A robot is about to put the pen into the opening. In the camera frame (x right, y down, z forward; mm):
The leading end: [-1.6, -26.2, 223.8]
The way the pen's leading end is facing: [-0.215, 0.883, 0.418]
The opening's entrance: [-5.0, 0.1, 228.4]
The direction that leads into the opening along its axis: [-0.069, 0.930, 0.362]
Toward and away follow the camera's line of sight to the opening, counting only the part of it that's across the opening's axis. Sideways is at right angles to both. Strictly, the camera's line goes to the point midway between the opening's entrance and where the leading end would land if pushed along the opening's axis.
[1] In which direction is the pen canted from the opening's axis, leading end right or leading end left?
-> Left
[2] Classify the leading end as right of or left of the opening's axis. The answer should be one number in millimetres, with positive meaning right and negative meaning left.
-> +2
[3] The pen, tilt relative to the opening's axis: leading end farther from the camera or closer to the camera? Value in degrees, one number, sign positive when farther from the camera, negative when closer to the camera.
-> +4
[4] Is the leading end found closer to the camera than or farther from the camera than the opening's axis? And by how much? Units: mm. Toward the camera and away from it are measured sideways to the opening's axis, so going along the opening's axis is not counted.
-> 5 mm farther
